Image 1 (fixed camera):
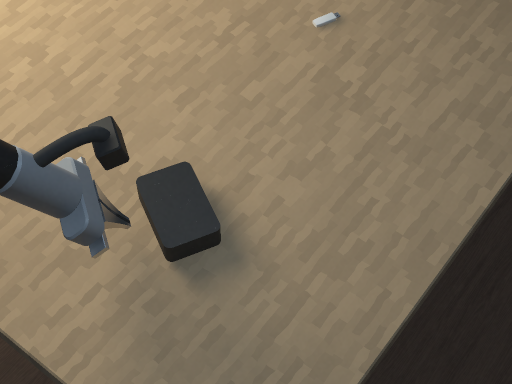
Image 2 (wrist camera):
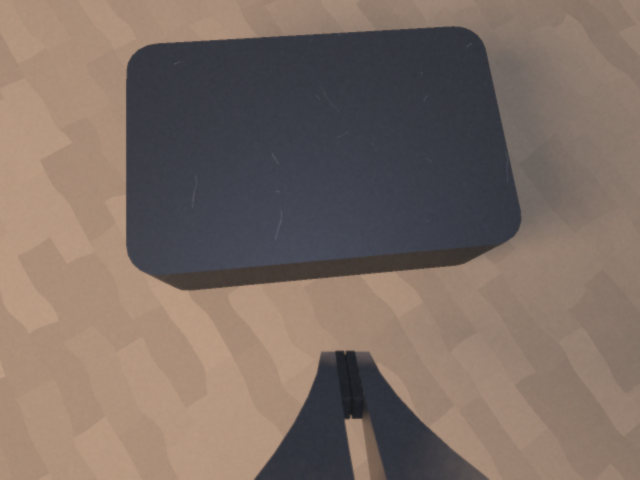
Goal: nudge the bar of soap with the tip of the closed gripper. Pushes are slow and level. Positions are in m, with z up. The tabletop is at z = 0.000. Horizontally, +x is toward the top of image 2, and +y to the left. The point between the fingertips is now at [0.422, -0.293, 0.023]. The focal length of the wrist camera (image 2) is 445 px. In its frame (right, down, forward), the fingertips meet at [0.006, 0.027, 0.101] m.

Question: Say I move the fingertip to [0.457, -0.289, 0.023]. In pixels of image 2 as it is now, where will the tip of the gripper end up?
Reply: [327, 210]

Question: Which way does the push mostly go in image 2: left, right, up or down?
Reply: up

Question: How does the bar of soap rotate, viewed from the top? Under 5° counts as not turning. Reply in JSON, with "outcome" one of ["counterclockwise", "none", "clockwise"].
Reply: {"outcome": "none"}
